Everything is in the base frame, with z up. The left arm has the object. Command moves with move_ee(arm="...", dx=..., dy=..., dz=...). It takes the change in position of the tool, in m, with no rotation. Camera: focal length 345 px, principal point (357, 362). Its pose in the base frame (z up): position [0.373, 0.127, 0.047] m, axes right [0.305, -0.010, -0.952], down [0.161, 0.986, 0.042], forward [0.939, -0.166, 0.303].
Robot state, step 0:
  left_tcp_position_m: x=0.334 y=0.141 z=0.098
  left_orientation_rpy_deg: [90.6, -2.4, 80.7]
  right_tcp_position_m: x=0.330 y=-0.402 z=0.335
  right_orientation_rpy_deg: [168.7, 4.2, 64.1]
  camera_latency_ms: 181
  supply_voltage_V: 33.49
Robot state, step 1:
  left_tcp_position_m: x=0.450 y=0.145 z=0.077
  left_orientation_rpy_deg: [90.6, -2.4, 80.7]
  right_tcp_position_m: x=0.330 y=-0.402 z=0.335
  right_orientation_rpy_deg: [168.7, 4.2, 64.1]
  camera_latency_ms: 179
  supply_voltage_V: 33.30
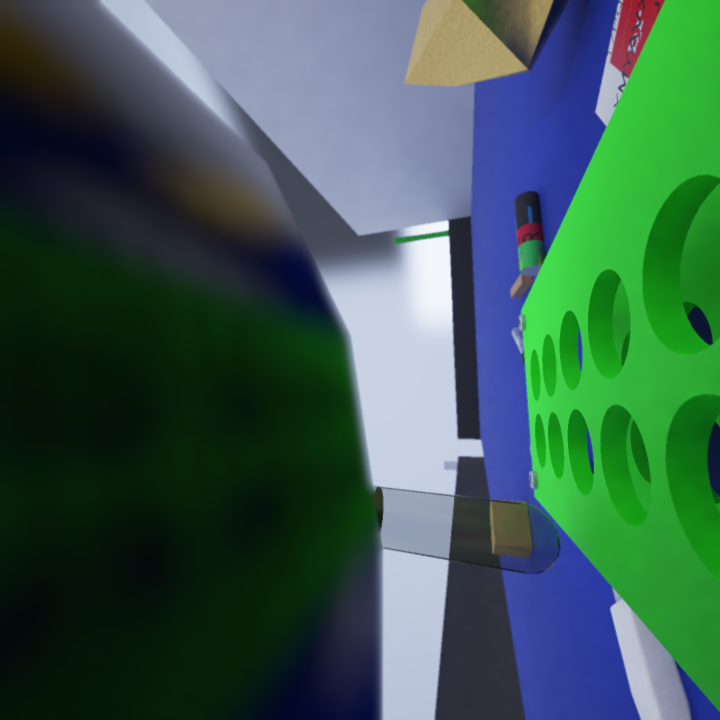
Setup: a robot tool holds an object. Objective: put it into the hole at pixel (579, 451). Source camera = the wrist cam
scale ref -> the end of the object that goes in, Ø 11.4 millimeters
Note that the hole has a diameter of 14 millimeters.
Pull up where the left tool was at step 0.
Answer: x=0.334 y=0.141 z=0.098
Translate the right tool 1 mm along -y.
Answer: move_ee(arm="right", dx=0.000, dy=-0.001, dz=0.000)
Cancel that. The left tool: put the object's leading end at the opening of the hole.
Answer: move_ee(arm="left", dx=-0.004, dy=-0.016, dz=-0.003)
